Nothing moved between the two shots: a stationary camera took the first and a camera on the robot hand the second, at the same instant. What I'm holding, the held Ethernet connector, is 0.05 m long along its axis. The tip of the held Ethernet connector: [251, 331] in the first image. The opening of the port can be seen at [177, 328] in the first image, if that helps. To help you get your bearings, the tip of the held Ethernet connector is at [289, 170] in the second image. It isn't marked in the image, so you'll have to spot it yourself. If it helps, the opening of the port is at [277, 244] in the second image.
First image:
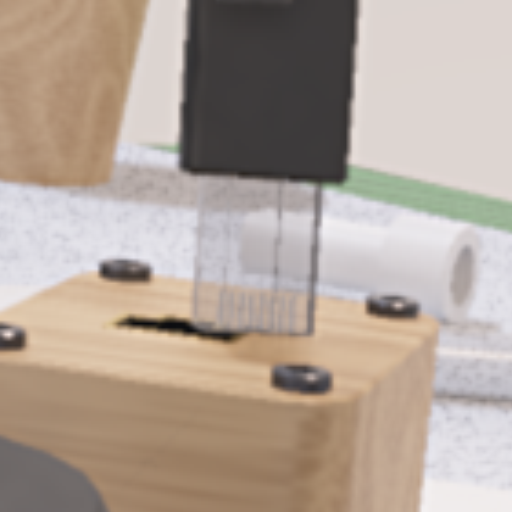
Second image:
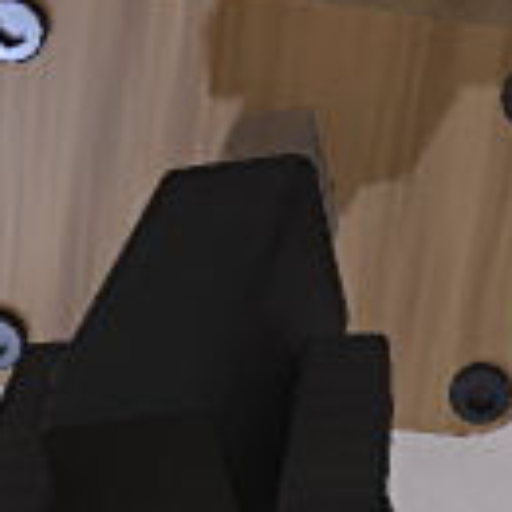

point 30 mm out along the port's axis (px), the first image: [202, 24]
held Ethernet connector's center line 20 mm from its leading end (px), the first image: [264, 127]
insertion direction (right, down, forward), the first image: [-0.11, 0.96, 0.26]
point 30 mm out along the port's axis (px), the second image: [253, 419]
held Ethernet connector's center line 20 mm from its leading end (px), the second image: [245, 279]
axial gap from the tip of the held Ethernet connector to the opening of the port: 1 mm
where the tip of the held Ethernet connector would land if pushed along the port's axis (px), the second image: [289, 167]
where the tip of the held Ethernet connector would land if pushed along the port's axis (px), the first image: [251, 339]
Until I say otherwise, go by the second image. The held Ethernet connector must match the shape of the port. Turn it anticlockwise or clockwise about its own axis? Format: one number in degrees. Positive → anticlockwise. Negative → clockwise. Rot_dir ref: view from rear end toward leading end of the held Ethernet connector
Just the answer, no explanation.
-18.6
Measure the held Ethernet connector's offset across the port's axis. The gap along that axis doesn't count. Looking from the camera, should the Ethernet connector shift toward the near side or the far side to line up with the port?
Far side
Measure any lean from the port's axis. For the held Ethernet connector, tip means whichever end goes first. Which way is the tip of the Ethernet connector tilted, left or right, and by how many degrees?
Right, 6.3 degrees
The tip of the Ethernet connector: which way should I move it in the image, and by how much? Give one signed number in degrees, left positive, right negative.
6.3°
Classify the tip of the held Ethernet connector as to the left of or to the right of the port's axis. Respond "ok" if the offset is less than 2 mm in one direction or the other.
ok
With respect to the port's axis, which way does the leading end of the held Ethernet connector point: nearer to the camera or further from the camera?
nearer
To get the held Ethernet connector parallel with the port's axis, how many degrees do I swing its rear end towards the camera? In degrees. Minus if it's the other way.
+2.9
